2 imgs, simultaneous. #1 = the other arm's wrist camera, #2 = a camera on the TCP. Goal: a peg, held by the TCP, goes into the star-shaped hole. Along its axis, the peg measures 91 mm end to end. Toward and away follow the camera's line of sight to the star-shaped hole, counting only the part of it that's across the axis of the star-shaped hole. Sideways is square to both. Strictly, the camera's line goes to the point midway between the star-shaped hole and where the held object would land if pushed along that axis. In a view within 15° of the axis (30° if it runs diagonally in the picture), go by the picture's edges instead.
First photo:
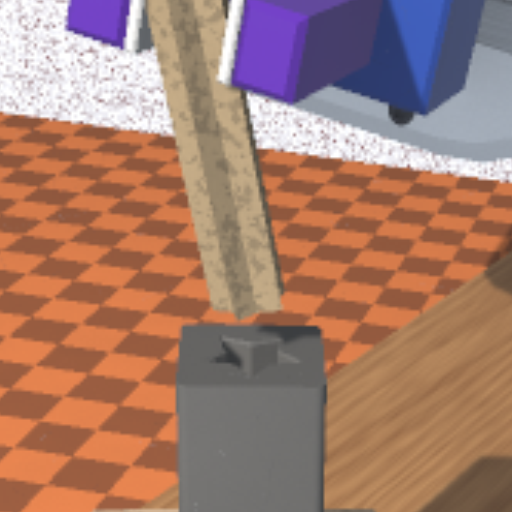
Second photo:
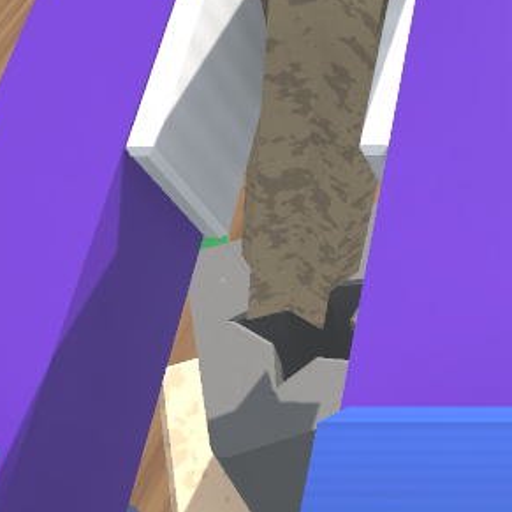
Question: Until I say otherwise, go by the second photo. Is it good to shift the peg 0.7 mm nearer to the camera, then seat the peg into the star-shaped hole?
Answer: Not yet. Swing the peg's top 10.8° to the left, pivoting on its tip. Turn it 21.9° anticlockwise, as seen from its top. Then make that move, and slide it straight in.
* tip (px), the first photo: [252, 305]
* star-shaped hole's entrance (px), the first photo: [251, 354]
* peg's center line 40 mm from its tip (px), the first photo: [200, 55]
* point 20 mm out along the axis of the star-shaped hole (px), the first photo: [252, 237]
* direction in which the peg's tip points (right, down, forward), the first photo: [0.10, 0.87, 0.49]
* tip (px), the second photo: [296, 279]
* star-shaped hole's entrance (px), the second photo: [309, 320]
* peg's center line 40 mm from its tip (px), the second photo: [328, 41]
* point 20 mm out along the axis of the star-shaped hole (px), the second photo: [282, 236]
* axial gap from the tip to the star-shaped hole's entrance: 8.9 mm
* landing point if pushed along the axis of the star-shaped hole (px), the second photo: [307, 314]
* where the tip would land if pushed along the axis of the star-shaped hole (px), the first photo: [252, 356]
